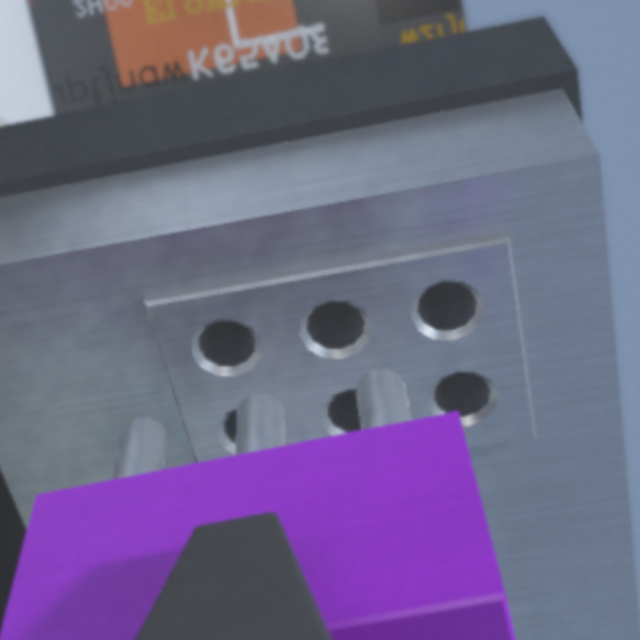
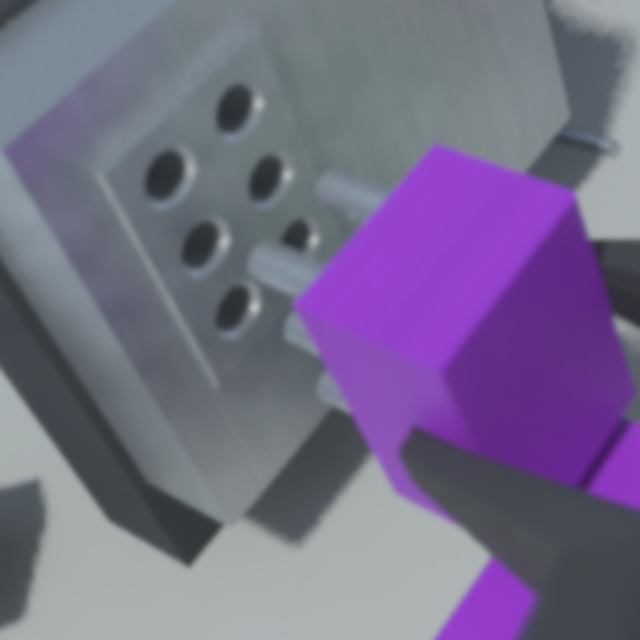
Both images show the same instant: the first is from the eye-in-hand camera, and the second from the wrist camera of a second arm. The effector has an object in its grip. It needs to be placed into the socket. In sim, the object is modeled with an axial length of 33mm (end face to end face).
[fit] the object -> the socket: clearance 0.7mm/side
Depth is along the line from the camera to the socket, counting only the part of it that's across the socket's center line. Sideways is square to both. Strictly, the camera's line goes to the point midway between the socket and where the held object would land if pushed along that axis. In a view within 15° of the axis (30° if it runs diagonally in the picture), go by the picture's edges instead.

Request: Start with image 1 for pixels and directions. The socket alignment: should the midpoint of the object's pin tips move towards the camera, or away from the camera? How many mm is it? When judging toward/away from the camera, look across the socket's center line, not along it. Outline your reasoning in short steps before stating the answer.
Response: Image 1: leading end at (275, 459), socket at (345, 373)
Image 2: leading end at (330, 287), socket at (238, 212)
Let g be the gap along the axis, d the offset away from image 1's camera, and s the offset to the right in image 1
s ≈ -7.8 mm
In image 1 it looks 8.0 mm out along the axis: 0.61 g + 0.79 d + 0.04 s = 8.0
In image 2 it looks 4.2 mm across the axis (down is positive): -0.77 d - 0.63 s = 4.2
Solving: g = 12.4 mm, d = 0.9 mm
Answer: Towards, 0.9 mm
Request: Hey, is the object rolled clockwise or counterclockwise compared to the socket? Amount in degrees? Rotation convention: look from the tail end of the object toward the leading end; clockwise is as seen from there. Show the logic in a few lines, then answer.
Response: Across its leading end, its midline runs from (145, 485) to (409, 433)
Matched to the socket, that would run from (144, 481) to (410, 437)
So it's rolled about 2° counterclockwise
Answer: Counterclockwise, 2°
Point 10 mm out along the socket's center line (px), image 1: (351, 434)
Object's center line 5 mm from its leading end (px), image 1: (276, 494)
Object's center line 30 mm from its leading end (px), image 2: (527, 373)
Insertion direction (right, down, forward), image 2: [-0.84, -0.25, 0.48]
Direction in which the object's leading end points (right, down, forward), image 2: [-0.82, -0.25, 0.51]
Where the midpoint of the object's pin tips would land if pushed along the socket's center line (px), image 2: (257, 256)
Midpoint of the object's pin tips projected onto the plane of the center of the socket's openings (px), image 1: (275, 382)
